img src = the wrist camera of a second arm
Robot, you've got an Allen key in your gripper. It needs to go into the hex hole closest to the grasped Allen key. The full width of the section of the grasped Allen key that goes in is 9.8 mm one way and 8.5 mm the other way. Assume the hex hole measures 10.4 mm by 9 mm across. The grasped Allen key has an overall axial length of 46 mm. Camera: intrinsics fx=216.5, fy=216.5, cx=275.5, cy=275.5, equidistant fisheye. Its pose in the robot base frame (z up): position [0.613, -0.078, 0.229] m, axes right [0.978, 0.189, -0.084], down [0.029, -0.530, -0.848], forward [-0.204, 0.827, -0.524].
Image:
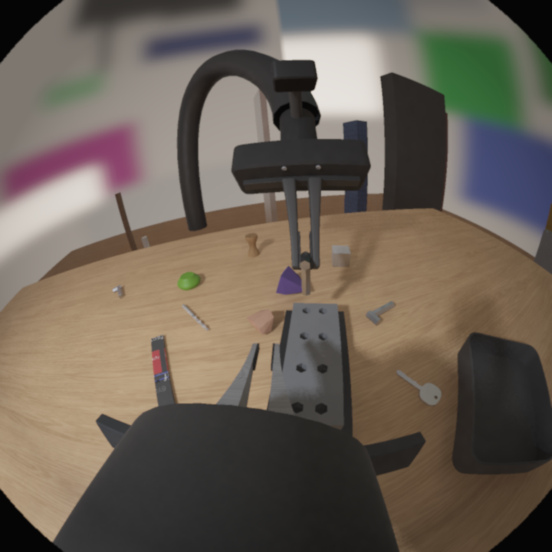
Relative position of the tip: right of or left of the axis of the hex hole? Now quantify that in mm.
0.2 mm left
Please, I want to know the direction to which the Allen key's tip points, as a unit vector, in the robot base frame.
[0.01, 0.00, -1.00]
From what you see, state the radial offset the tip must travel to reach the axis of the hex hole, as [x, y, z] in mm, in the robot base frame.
[0.2, 0.6, 0.0]
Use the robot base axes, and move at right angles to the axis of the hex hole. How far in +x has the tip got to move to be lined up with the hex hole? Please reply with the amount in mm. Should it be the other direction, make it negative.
0.2
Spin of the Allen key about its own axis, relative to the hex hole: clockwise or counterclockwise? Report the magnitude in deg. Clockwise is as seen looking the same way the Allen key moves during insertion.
Can't tell exactly from this view: probably between 21 deg clockwise and 19 deg counterclockwise. A closer look or another angle would help.
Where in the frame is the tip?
(306, 293)
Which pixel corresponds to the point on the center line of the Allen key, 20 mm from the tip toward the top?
(306, 276)
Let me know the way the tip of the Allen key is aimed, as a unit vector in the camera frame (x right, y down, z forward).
[0.09, 0.85, 0.53]
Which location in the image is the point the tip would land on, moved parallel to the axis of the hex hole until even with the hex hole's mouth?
(306, 310)
